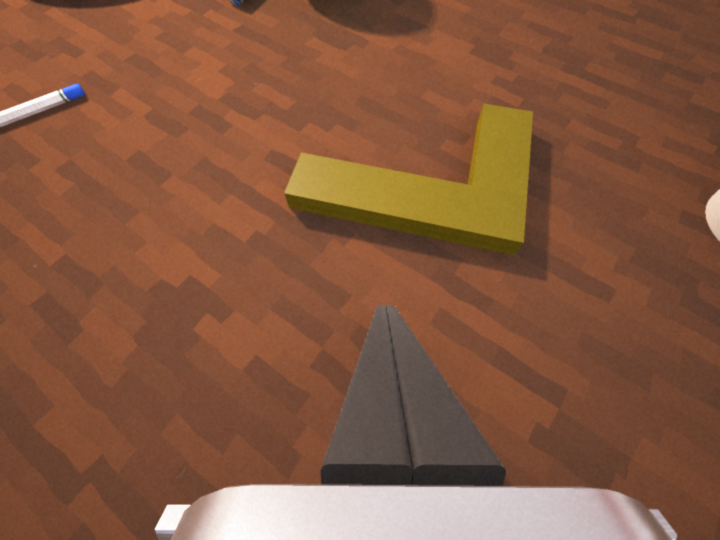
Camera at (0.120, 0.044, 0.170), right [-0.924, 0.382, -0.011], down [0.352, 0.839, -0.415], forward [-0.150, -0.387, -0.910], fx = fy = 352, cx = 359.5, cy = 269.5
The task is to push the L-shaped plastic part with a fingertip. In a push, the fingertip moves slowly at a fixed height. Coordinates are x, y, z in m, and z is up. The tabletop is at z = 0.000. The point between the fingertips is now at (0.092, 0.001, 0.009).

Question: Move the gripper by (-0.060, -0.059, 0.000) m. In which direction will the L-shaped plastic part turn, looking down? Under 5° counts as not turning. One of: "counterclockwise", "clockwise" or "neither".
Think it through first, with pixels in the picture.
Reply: The push goes from (385, 313) to (439, 181).
In the picture, it goes mostly up.
The center of mass is at (437, 185).
The push's line passes through the center of mass.
Pushing up, through the center of mass, slides it with almost no turn.
Answer: neither
